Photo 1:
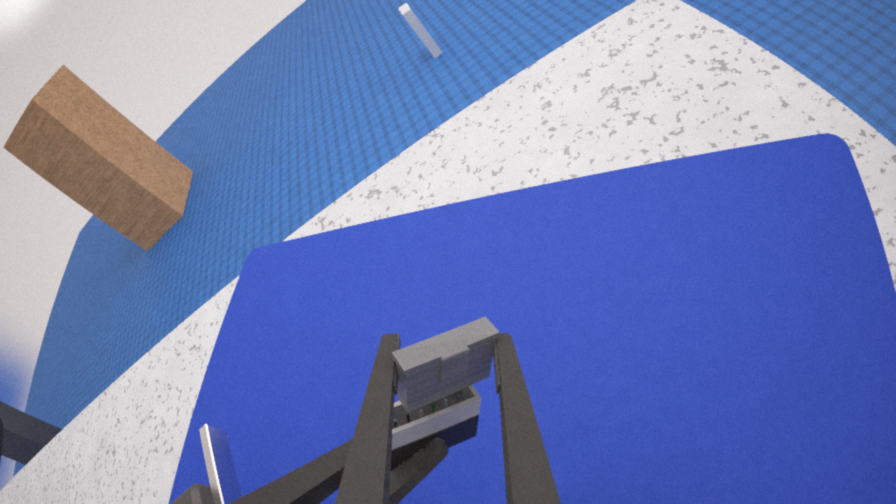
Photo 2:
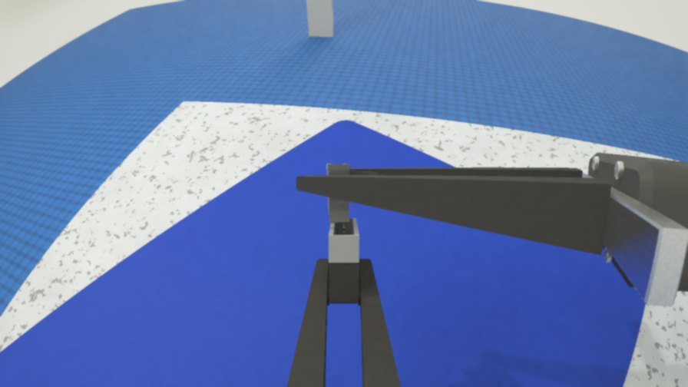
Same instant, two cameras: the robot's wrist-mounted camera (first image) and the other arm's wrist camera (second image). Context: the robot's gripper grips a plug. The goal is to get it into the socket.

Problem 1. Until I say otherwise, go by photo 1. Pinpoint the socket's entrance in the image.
[427, 404]
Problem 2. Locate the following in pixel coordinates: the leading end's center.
[444, 387]
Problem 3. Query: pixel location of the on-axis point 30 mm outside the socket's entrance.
[425, 339]
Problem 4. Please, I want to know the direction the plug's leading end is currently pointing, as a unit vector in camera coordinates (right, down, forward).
[-0.05, 0.81, 0.59]
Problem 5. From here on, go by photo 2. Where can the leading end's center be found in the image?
[337, 217]
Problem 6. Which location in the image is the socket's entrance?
[343, 225]
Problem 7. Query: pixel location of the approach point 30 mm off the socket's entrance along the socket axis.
[343, 142]
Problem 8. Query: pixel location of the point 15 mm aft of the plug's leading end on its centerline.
[336, 177]
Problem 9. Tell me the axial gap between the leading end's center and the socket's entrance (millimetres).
2.0
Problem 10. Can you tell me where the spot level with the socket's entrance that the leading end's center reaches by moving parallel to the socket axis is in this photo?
[337, 222]
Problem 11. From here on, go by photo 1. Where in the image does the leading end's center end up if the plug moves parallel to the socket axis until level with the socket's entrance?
[444, 391]
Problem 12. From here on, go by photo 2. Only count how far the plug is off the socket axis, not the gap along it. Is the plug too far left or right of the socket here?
left
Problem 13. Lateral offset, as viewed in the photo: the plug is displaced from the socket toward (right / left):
Left
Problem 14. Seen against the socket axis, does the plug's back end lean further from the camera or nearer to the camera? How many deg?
2° further
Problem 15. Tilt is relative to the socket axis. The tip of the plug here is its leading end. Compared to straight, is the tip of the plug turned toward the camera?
Yes
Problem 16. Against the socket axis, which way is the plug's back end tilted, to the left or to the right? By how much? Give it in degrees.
1° left
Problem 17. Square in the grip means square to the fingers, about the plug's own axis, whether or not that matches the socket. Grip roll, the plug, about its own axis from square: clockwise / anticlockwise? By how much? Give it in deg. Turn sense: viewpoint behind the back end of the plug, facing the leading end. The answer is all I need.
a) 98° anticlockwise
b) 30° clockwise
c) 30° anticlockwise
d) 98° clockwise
c
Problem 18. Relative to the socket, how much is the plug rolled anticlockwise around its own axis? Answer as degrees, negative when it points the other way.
+3
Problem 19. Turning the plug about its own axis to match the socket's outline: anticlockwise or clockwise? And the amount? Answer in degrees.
3° clockwise
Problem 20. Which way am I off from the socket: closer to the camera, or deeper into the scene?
Deeper into the scene.
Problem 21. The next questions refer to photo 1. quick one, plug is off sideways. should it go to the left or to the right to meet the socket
to the left
